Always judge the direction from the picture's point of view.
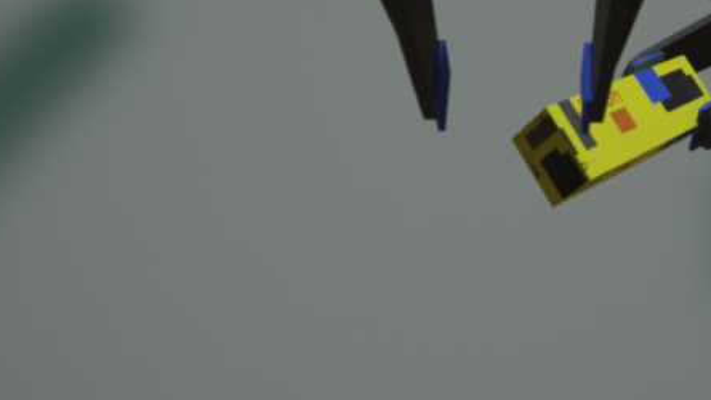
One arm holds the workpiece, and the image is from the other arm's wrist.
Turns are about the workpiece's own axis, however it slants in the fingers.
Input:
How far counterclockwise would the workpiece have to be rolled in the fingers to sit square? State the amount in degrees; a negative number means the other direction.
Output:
29

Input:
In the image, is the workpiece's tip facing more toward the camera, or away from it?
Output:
toward
